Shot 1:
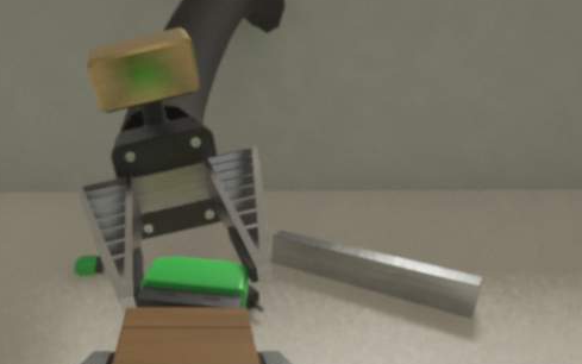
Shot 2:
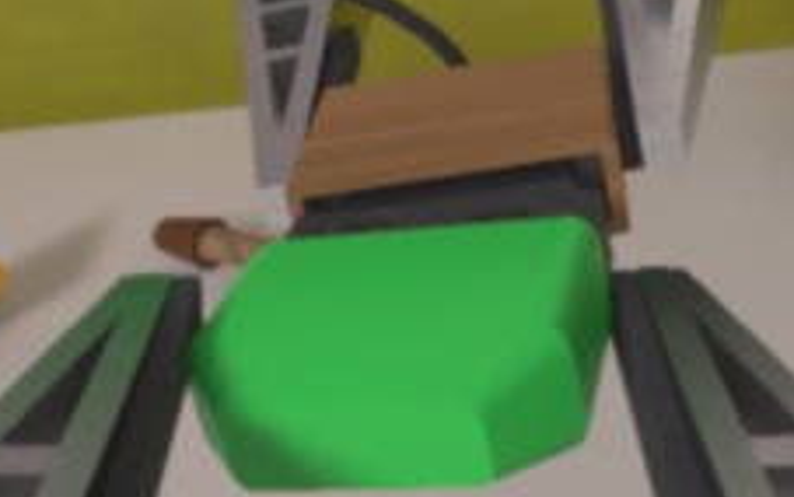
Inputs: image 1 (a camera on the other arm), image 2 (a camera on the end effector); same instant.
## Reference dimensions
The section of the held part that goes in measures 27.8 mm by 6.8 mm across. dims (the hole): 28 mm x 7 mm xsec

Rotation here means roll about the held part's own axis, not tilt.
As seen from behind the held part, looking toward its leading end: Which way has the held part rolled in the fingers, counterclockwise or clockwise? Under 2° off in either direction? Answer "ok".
counterclockwise
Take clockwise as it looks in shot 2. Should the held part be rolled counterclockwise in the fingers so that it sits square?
no
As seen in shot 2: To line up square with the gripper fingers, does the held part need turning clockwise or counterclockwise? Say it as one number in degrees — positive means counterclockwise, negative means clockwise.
-13
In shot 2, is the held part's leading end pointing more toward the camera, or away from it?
away
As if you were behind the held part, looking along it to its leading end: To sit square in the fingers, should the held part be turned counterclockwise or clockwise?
clockwise
